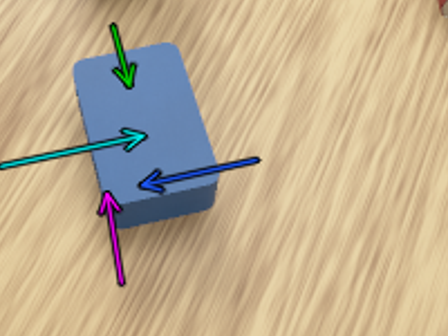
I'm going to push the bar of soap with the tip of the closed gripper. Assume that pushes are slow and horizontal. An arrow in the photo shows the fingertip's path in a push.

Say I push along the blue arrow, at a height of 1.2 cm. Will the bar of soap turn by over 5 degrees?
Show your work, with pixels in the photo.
The push goes from (257, 159) to (142, 185).
In the photo, it goes mostly left.
The center of mass is at (143, 134).
The push's line passes below the center of mass.
Pushing left, below the center of mass, turns it clockwise.
Answer: Yes
